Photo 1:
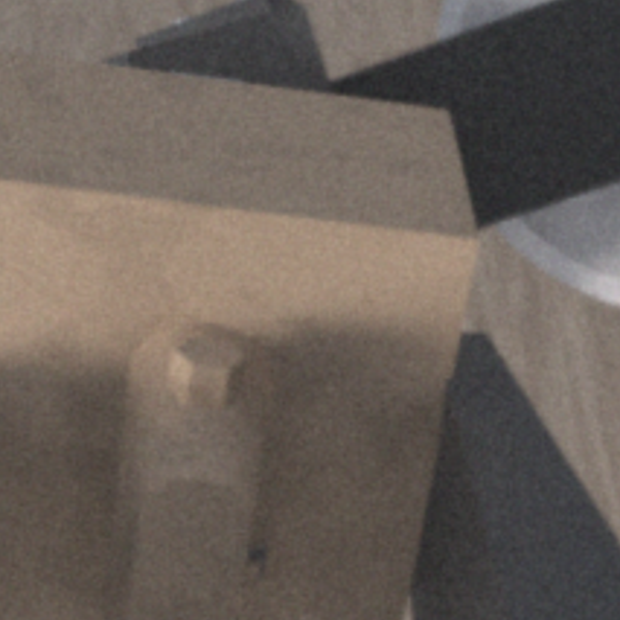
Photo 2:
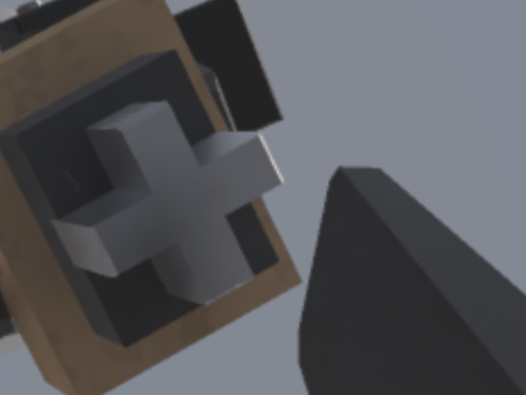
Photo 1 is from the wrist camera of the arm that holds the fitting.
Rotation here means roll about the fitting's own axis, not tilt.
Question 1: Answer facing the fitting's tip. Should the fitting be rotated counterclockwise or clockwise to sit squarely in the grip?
clockwise
